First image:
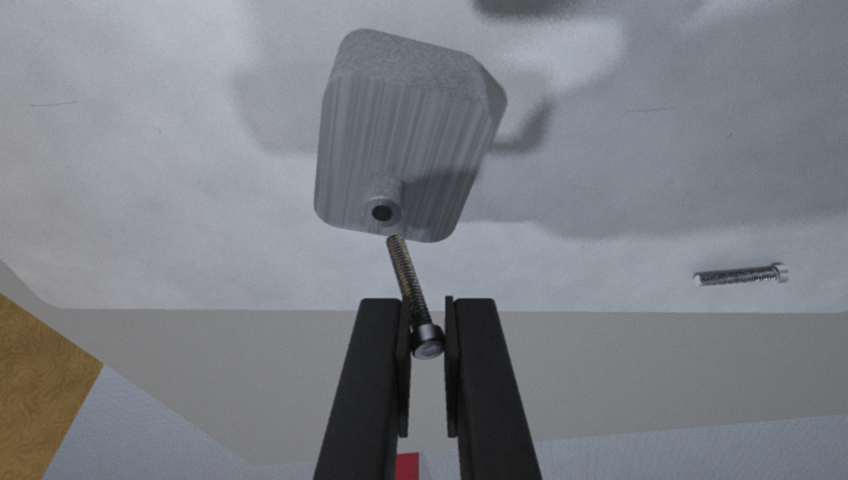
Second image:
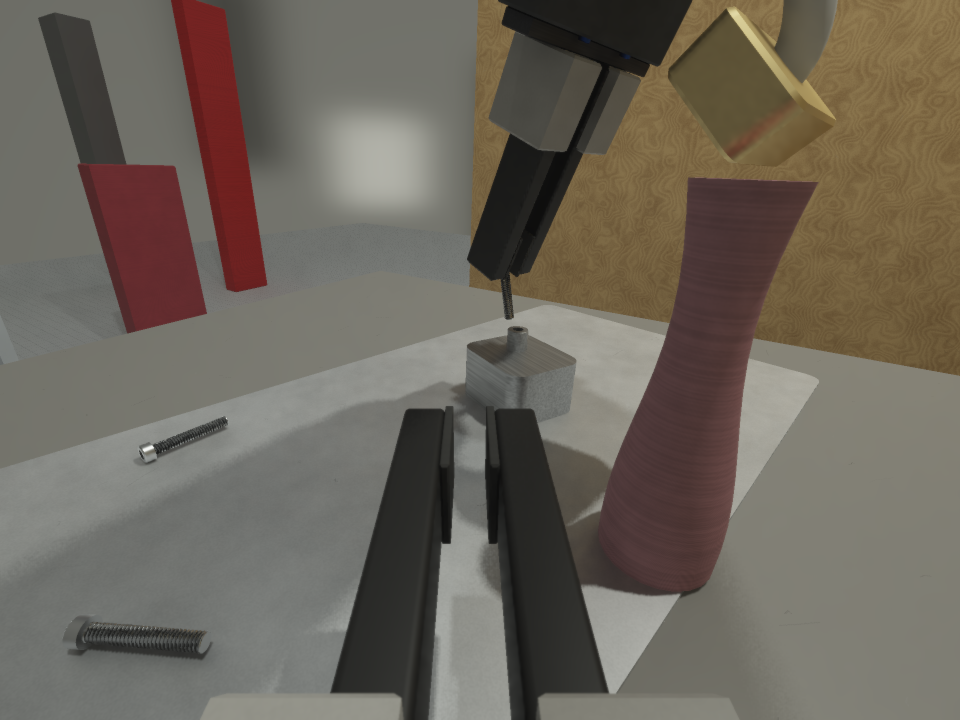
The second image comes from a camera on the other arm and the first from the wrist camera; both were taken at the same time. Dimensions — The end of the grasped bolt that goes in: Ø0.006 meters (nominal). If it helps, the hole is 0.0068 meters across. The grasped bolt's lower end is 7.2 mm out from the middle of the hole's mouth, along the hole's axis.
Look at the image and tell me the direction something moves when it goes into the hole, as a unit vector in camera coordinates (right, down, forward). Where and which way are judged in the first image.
[0.00, -0.72, 0.69]
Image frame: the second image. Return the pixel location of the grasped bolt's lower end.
(509, 317)
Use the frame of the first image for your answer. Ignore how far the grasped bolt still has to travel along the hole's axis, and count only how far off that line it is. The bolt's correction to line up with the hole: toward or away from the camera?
Toward
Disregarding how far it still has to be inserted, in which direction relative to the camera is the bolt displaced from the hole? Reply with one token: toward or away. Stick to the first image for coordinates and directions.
away
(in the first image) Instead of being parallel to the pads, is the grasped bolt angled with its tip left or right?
left
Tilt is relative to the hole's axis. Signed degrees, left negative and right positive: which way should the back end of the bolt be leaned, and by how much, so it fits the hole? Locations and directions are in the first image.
-15.1°
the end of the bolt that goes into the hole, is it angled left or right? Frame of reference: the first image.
left
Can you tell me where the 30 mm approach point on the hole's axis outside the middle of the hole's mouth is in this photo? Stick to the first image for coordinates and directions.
(374, 287)
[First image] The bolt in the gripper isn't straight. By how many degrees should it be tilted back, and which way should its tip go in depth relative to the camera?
3.1°, tip toward the camera
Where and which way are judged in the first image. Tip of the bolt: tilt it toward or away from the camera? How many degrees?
Toward, 3.1°
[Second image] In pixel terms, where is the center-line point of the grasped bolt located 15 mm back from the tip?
(507, 296)
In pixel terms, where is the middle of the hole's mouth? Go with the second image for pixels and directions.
(518, 329)
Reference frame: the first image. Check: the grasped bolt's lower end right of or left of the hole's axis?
right
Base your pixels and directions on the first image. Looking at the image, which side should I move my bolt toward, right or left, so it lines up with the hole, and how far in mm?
Left, 4.5 mm
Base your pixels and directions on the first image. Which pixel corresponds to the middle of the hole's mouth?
(382, 213)
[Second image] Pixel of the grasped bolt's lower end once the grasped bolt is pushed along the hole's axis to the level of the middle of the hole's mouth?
(508, 328)
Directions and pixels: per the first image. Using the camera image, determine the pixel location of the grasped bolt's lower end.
(394, 239)
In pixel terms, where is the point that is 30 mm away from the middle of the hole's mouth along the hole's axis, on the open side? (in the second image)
(521, 282)
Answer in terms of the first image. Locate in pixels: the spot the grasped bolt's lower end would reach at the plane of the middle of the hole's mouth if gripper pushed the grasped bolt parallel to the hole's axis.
(395, 223)
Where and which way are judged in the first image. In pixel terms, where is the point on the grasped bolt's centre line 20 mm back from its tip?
(409, 286)
